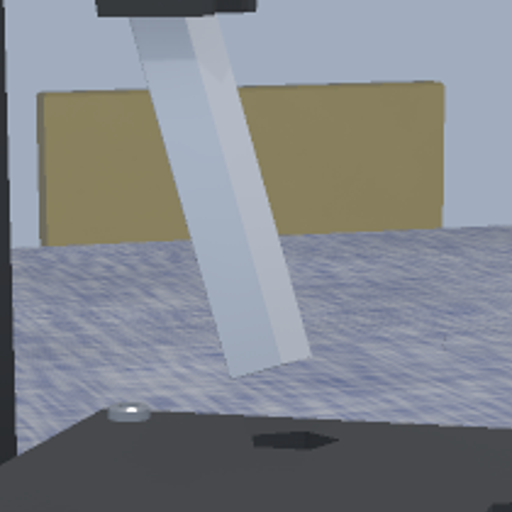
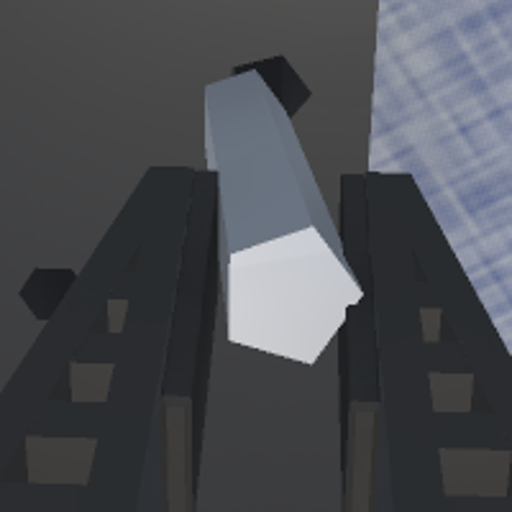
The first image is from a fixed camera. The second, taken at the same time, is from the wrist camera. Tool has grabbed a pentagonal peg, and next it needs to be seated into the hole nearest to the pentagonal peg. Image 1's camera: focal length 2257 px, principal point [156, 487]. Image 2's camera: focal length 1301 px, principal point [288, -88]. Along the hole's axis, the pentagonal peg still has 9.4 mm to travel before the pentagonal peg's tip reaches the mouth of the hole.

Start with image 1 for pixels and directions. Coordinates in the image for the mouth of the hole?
[292, 440]

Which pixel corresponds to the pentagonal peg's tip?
[266, 369]

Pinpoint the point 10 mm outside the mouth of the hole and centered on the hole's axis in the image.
[292, 361]

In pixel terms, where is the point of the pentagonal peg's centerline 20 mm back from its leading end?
[222, 211]

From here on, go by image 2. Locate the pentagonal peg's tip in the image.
[240, 111]

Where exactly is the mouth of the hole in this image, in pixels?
[267, 92]

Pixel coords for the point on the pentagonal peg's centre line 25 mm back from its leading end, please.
[254, 162]

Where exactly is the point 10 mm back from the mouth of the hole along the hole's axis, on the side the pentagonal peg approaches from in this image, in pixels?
[264, 131]

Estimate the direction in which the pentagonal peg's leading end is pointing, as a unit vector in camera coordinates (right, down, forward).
[-0.09, -0.07, 0.99]

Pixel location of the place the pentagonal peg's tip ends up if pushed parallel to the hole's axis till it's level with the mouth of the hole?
[244, 75]

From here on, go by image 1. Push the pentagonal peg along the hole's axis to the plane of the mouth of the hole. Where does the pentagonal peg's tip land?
[267, 444]

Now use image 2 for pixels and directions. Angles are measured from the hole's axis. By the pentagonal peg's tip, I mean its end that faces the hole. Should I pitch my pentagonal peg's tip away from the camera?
No.

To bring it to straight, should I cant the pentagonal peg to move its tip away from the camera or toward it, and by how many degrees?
Tip toward the camera, 18°

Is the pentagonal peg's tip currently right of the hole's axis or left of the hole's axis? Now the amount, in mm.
3 mm left

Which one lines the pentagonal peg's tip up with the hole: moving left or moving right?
Right

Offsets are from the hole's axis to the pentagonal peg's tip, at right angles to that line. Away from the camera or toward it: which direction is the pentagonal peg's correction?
Away from the camera.

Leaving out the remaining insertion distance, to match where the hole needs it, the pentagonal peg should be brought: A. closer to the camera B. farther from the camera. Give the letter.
B

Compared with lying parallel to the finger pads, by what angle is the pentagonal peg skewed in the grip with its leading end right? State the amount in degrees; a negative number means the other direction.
-6

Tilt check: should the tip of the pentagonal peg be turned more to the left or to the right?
right

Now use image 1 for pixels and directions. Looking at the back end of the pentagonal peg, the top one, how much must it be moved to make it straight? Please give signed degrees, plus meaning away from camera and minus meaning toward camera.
-11°

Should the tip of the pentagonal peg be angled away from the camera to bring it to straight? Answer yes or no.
yes
